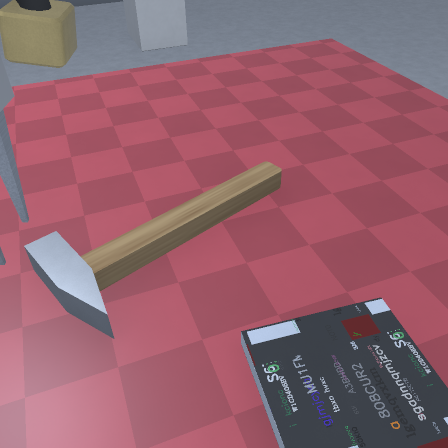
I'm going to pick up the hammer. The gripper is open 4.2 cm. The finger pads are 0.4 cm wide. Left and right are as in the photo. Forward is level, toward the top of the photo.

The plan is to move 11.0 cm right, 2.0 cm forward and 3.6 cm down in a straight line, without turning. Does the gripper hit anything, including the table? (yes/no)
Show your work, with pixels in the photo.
Path of the gripper's tip: (14, 241) to (179, 256)
Height above the table: 2.7 cm to -0.9 cm
After 2.1 cm, a finger hits the hammer at (38, 262).
Answer: yes
